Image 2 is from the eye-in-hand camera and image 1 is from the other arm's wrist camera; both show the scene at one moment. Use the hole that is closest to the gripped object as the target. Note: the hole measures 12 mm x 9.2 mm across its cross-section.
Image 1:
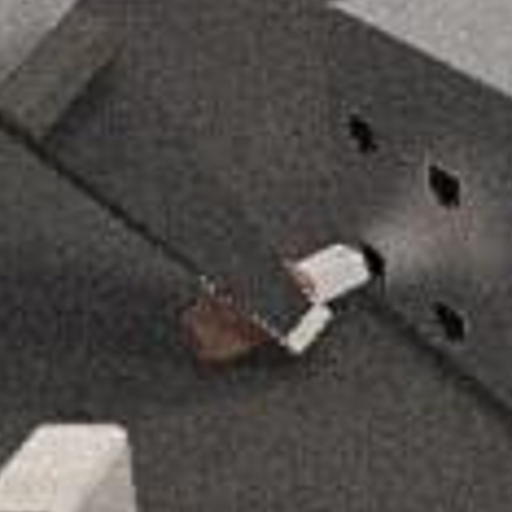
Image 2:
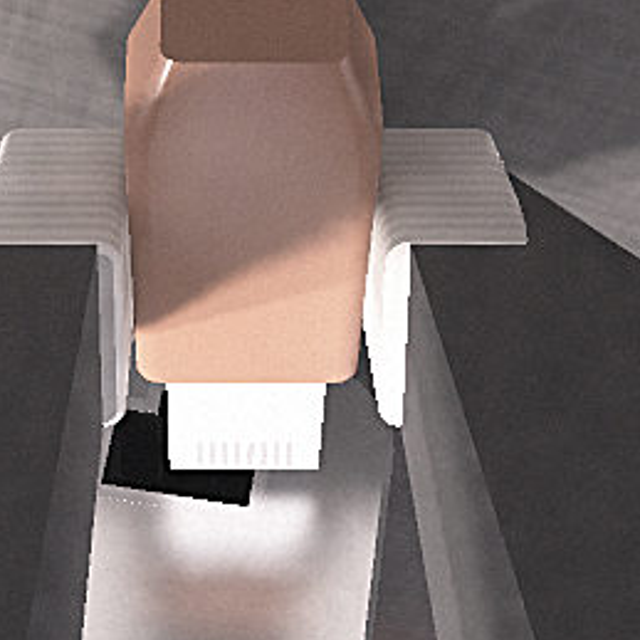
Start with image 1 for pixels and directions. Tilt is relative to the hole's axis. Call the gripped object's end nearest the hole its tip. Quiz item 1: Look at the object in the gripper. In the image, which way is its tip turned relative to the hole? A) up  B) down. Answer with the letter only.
A
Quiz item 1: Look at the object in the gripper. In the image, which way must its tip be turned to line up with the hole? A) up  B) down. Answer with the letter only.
B
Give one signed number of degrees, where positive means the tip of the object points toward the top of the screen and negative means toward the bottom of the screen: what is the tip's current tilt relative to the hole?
6
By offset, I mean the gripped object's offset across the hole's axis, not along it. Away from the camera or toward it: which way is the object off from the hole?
away
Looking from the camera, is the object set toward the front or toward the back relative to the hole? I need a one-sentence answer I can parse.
It is set toward the back.
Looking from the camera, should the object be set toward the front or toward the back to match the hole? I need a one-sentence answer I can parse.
It should be set toward the front.
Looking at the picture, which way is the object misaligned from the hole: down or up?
Up
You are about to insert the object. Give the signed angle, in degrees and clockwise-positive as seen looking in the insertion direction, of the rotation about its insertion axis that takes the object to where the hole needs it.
+9°
